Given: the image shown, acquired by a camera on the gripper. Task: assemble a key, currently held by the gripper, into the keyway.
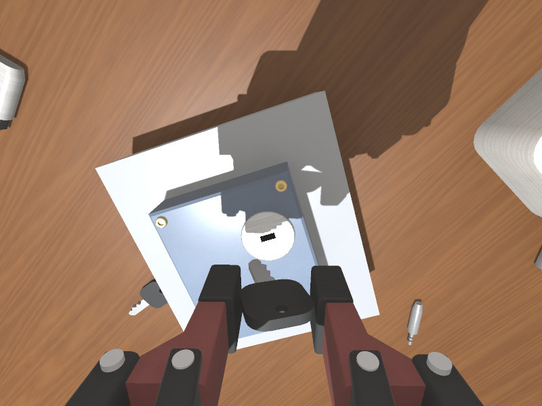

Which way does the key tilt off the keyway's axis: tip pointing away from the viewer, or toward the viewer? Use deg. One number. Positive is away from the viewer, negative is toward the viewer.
8

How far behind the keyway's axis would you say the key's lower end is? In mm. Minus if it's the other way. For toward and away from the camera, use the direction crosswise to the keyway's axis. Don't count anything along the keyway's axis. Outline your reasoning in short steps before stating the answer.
Tip at (255, 261), keyway at (267, 237)
Gap along the axis ≈ 21.1 mm
Pushed straight in, it lands at (258, 239)
Its miss has a component of 3.4 px away from the viewer
Scale that way ≈ 1.78 px/mm
Offset = 3.4 / 1.78 = 1.9 mm
Answer: 1.9

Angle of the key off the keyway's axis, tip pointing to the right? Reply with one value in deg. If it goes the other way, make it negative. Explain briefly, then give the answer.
Tip at (255, 261)
30 mm back along its center line: (273, 298)
If it were straight, that would be at (248, 309)
The difference has a component of 24.0 px to the right
At about 2.96 px/mm, that's 24.0 / 2.96 = 8.1 mm
Its tail end leans asin(8.1 / 30) = 16° that way, so its tip points to the left
Answer: -16

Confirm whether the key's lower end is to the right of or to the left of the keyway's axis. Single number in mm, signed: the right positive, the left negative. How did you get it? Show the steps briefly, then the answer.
Tip at (255, 261), keyway at (267, 237)
Gap along the axis ≈ 21.1 mm
Pushed straight in, it lands at (258, 239)
Its miss has a component of 9.5 px to the left
Scale that way ≈ 1.99 px/mm
Offset = 9.5 / 1.99 = 4.8 mm
Answer: -4.8

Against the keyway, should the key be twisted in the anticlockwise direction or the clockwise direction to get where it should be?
anticlockwise

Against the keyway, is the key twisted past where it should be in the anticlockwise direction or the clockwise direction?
clockwise

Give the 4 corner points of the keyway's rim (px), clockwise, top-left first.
(259, 236), (274, 232), (276, 238), (261, 242)

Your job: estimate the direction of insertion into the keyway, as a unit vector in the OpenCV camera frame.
[0.01, -0.34, 0.94]
